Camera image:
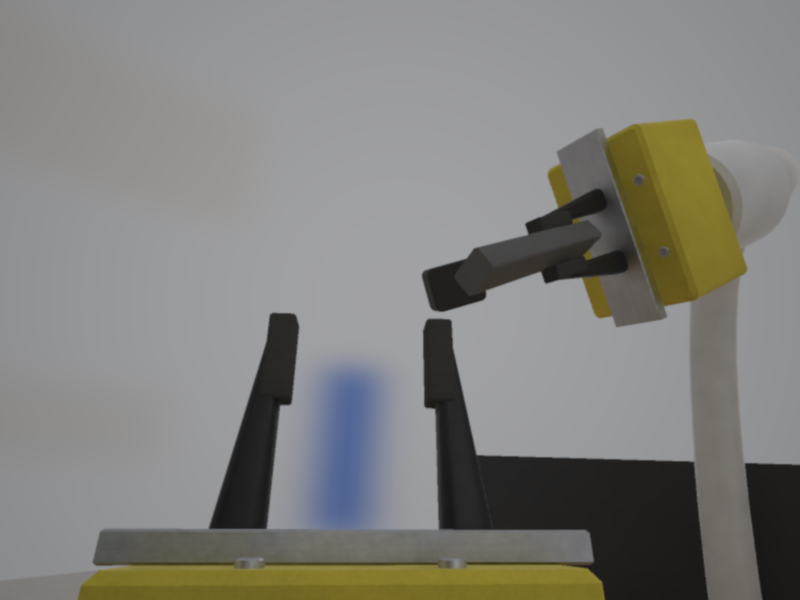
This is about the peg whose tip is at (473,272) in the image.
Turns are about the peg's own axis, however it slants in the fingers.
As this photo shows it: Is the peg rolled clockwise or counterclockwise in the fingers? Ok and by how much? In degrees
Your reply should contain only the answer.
counterclockwise, 27 deg

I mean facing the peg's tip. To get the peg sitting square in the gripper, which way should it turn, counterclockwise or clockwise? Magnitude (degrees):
clockwise, 27 deg
